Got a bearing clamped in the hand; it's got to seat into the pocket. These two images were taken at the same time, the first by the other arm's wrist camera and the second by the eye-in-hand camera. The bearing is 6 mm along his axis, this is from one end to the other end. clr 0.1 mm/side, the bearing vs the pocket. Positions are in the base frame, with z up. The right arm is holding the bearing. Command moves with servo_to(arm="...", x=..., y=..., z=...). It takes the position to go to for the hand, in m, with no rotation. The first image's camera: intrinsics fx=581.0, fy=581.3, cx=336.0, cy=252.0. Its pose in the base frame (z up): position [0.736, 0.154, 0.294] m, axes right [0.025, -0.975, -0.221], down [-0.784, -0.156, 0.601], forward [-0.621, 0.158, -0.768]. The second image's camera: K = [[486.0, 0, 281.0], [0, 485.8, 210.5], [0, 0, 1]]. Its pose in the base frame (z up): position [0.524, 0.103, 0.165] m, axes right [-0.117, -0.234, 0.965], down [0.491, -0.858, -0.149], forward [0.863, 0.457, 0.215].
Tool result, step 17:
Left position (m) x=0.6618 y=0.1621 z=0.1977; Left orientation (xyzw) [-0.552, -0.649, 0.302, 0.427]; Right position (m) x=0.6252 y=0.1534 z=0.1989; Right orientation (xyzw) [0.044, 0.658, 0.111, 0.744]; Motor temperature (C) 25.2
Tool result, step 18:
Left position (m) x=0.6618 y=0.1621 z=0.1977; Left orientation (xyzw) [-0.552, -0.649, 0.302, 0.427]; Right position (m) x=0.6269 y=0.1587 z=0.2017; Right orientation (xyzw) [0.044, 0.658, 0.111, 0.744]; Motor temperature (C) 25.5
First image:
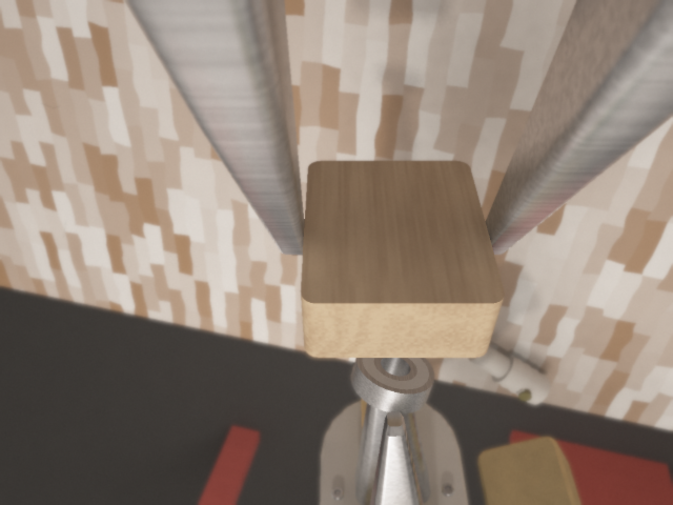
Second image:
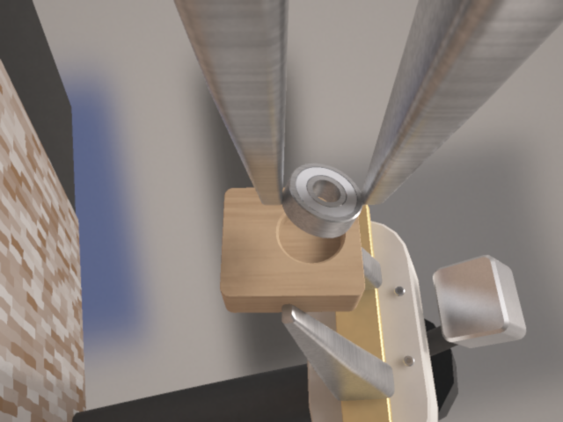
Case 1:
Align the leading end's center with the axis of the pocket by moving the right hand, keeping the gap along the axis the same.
servo_to(arm="right", x=0.6268, y=0.1633, z=0.2026)
